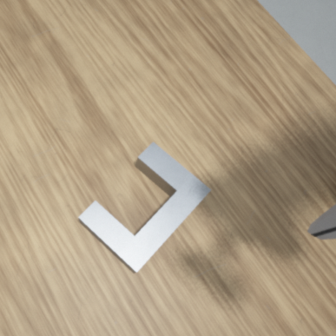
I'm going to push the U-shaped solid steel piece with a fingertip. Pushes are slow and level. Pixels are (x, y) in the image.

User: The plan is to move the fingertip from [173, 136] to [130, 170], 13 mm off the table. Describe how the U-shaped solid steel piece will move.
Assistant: It slides, and turns counterclockwise by about 20° (seen from above).
